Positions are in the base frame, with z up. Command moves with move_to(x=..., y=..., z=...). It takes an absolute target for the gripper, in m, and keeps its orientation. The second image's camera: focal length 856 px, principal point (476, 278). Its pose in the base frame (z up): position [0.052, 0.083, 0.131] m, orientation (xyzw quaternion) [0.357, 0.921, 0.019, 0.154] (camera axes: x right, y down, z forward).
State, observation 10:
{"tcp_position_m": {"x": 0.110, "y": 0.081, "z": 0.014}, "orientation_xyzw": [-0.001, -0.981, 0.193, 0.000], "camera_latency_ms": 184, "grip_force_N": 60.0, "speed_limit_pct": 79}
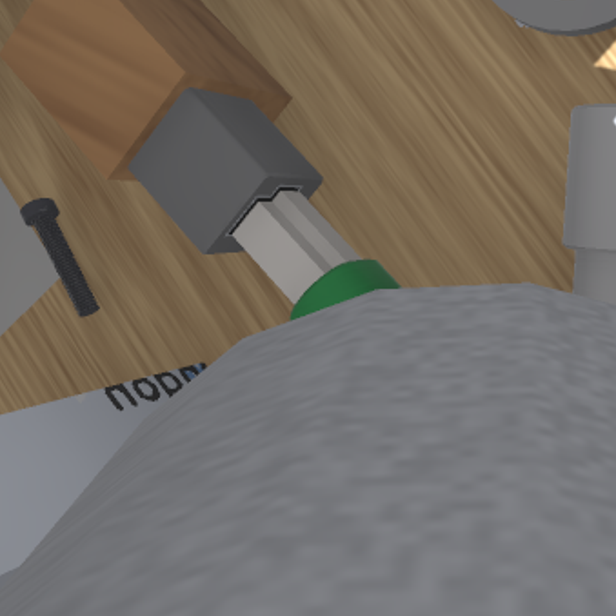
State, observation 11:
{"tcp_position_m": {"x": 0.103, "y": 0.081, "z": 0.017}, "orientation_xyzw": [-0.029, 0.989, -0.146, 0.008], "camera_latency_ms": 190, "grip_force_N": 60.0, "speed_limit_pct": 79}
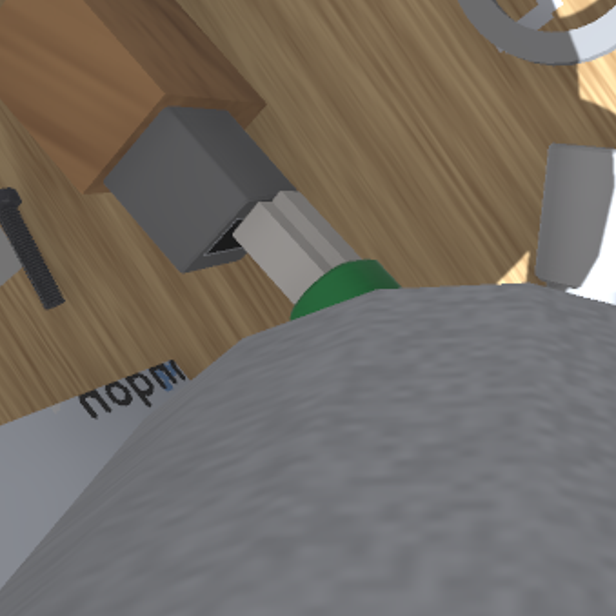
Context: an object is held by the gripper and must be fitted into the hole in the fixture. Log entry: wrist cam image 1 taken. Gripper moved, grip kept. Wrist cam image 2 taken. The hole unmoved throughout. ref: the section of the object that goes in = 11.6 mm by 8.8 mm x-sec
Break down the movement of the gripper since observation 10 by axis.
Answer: {"x": -0.007, "y": 0.000, "z": 0.003}

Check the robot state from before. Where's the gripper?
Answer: {"x": 0.103, "y": 0.081, "z": 0.017}
